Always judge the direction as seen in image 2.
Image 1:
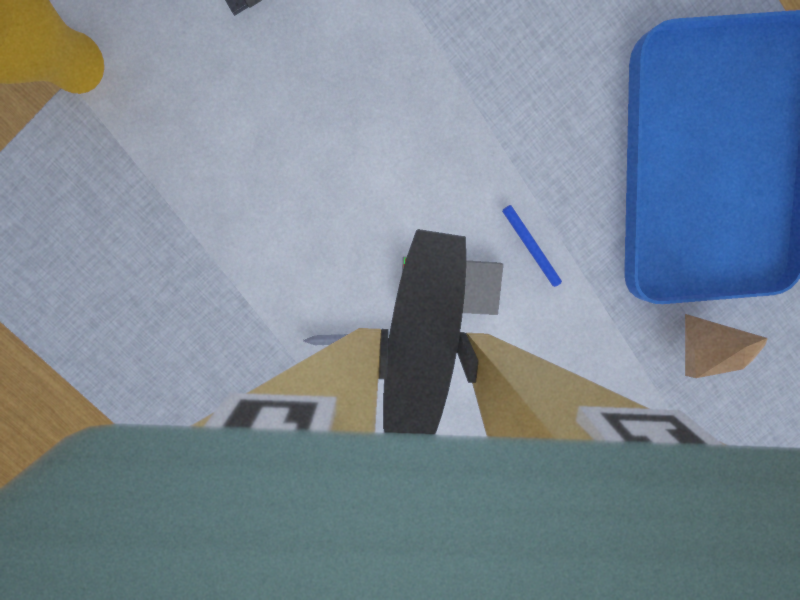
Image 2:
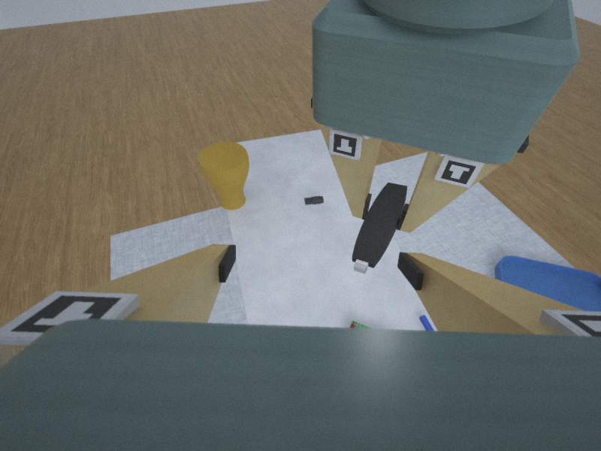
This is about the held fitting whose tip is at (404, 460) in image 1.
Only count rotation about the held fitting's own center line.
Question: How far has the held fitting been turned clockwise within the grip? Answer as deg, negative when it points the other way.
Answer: -10
